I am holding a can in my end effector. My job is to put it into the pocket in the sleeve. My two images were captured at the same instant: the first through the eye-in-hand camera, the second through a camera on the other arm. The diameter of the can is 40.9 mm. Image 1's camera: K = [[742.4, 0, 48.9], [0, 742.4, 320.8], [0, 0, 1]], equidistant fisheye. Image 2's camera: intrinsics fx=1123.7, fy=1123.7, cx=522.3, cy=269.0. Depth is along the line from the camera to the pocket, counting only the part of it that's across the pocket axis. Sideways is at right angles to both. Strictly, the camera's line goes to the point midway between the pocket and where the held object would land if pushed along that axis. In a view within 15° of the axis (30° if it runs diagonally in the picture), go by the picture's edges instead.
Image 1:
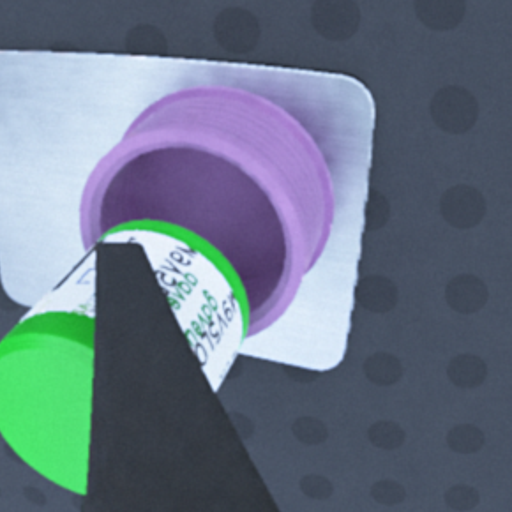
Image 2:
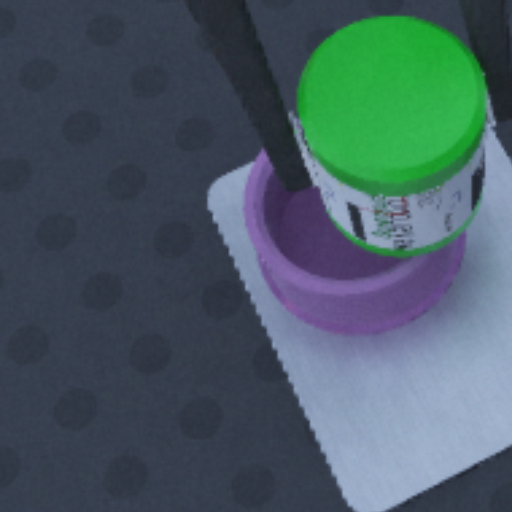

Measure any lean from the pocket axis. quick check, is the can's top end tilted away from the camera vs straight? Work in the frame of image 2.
no

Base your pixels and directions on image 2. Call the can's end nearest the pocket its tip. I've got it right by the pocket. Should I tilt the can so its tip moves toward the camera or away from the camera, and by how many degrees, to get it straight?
Tip toward the camera, 2°

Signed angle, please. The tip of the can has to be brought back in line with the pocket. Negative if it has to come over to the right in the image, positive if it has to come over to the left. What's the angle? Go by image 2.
-2°

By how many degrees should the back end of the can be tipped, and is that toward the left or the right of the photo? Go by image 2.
2°, toward the left.
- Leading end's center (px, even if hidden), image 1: (168,294)
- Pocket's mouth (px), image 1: (186,243)
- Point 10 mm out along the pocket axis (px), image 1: (170,265)
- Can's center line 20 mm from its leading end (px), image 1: (131,344)
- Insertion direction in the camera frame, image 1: [0.48, -0.54, 0.70]
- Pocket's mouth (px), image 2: (348,196)
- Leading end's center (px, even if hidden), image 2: (403,185)
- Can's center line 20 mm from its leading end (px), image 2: (399,149)
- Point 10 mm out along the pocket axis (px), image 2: (342,178)
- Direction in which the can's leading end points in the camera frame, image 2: [-0.05, 0.35, 0.93]
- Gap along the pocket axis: 1.1 mm
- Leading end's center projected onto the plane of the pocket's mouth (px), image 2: (404,186)
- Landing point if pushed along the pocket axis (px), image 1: (169,292)
